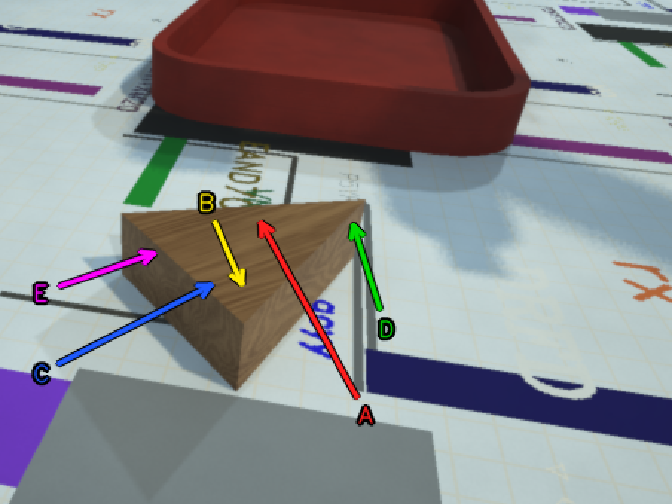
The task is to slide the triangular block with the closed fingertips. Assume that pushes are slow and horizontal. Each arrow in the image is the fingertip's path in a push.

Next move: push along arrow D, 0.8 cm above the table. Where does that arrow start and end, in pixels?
From (379, 308) to (353, 225)

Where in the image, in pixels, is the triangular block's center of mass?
(243, 270)

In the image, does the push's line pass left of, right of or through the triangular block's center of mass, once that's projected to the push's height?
Right of it

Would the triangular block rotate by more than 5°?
Yes.
